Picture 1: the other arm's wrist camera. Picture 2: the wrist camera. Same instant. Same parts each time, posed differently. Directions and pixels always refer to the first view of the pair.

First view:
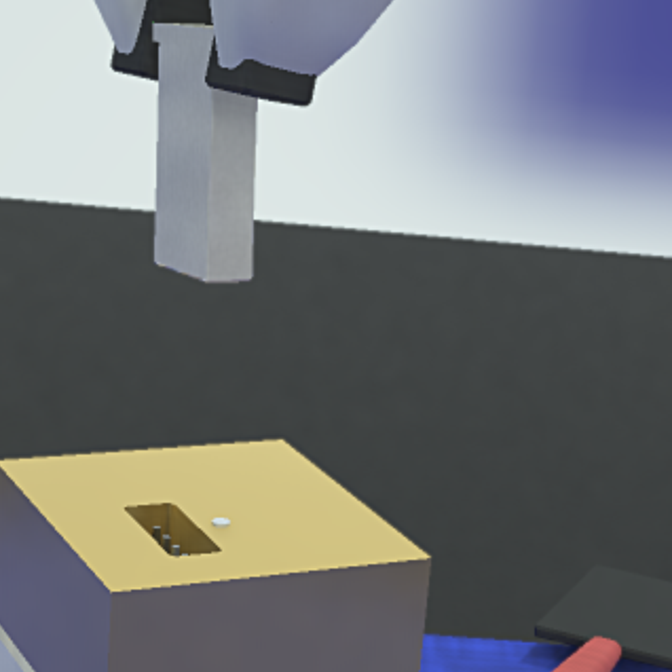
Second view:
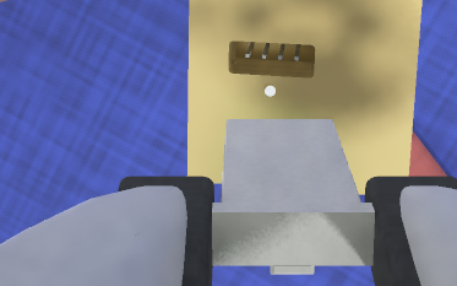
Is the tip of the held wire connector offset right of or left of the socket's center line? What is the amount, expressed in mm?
right, 1.6 mm
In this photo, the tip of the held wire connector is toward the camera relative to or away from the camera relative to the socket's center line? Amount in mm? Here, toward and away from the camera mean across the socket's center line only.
away, 4.3 mm
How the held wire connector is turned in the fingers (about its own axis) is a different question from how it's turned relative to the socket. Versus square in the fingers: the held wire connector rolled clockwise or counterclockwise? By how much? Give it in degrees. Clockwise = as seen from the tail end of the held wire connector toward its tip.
0 degrees
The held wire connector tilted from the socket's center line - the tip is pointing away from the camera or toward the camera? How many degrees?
toward, 6 degrees
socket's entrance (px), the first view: [171, 528]
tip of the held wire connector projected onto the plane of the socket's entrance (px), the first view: [186, 516]
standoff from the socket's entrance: 28.7 mm

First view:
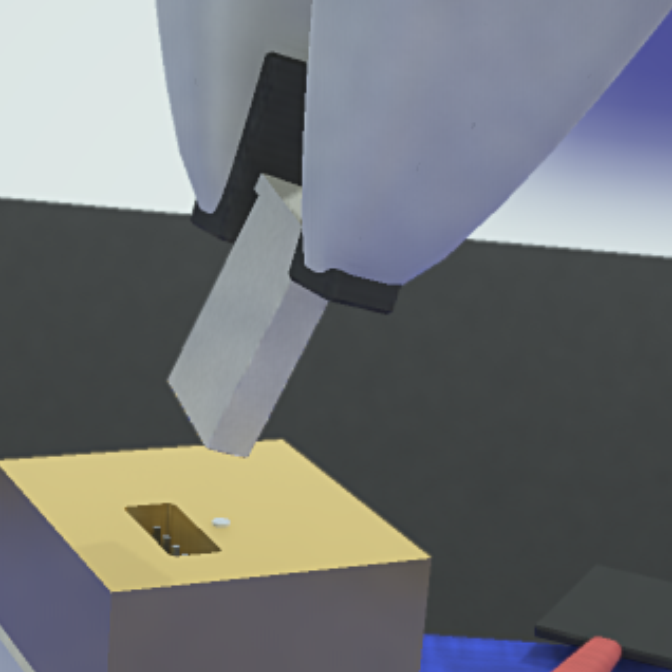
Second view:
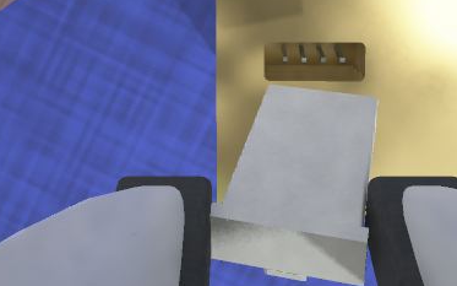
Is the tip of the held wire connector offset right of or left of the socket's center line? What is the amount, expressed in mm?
right, 3.0 mm
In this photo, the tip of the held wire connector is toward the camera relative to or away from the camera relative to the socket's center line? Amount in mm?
away, 1.3 mm
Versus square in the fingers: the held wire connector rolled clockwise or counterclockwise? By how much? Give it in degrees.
counterclockwise, 1 degree
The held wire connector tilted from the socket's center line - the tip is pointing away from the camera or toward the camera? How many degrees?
away, 6 degrees
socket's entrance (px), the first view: [171, 528]
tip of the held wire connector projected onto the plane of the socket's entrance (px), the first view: [199, 526]
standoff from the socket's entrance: 12.7 mm

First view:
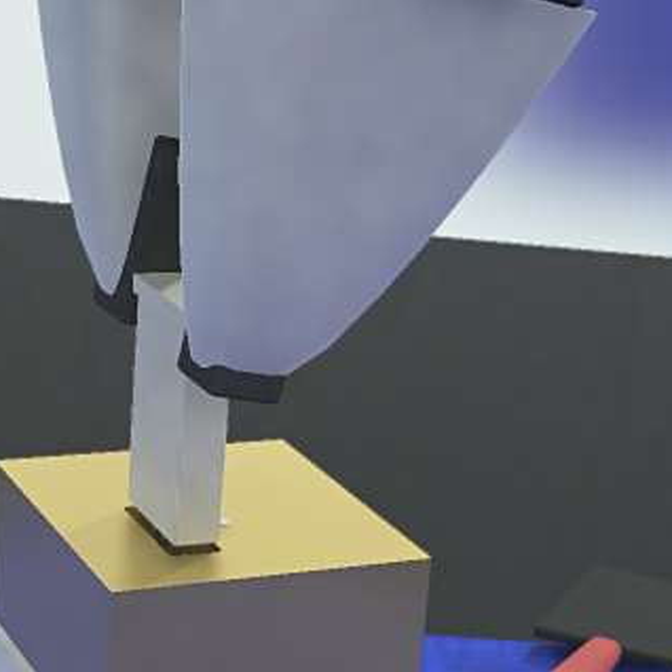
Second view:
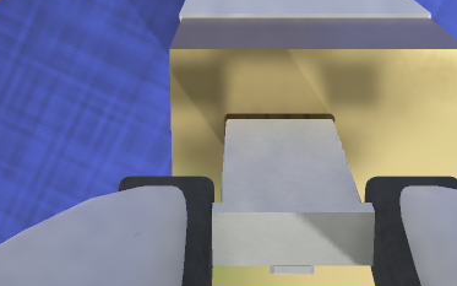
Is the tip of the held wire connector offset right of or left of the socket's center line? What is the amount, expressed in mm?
0.0 mm
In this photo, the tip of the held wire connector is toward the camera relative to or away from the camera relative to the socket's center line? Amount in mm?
0.0 mm
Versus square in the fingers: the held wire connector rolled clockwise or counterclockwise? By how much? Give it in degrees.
0 degrees
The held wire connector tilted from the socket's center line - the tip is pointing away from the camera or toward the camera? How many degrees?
0 degrees
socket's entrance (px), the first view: [171, 528]
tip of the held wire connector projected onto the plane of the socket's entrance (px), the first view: [171, 528]
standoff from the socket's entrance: 0.9 mm

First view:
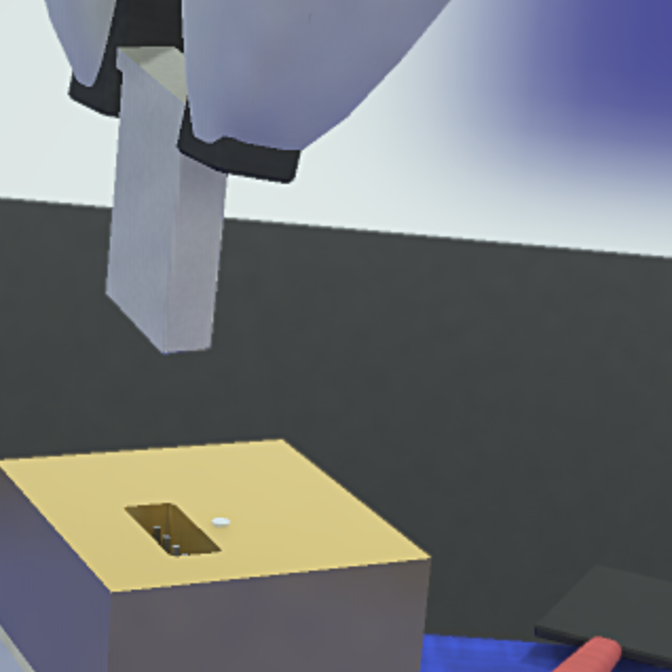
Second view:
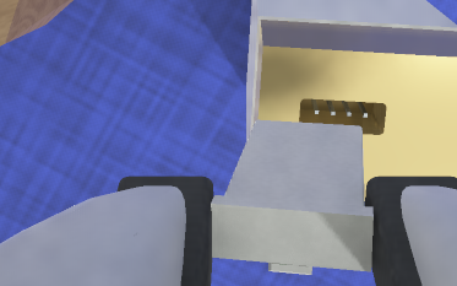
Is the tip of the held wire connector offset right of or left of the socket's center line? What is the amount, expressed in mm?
left, 2.9 mm
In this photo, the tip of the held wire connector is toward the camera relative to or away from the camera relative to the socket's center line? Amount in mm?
toward, 11.3 mm
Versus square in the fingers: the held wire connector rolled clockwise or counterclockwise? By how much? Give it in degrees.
0 degrees
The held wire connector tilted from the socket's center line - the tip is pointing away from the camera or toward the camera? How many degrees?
away, 9 degrees
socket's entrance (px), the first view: [171, 528]
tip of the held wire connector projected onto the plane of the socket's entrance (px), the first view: [143, 565]
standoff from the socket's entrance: 27.1 mm
